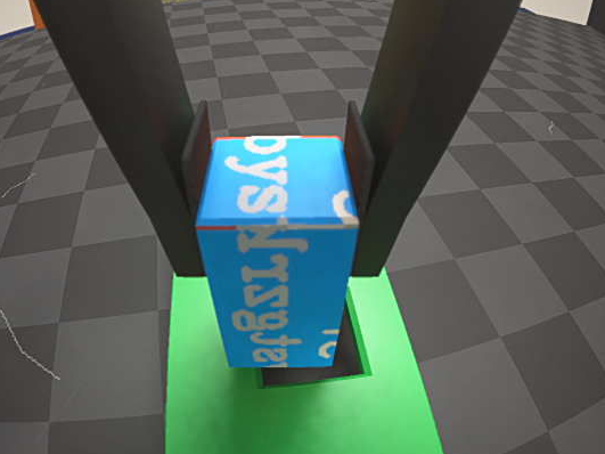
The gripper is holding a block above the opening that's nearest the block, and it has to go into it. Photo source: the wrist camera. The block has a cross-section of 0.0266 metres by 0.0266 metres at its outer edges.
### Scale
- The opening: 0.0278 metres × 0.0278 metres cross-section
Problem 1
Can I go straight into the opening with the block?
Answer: Not yet. Turn the block 6 degrees counterclockwise, as seen from its top. Shift the block 0.0078 m right. Then push it straight in.
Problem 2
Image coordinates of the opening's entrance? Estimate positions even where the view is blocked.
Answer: (307, 334)
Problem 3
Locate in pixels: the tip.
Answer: (280, 326)
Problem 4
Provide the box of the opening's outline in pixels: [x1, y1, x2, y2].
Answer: [254, 290, 365, 383]
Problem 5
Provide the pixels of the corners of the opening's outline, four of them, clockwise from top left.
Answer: (254, 298), (345, 290), (365, 371), (262, 383)
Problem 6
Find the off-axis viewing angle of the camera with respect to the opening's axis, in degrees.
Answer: 31 degrees
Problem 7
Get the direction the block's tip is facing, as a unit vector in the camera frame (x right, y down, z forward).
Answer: [0.02, 0.71, 0.71]
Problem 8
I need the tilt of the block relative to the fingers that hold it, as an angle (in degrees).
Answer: 1 degree
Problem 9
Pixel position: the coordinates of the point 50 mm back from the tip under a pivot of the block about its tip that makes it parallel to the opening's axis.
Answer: (281, 181)
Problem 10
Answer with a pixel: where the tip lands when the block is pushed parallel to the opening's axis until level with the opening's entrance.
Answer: (280, 331)
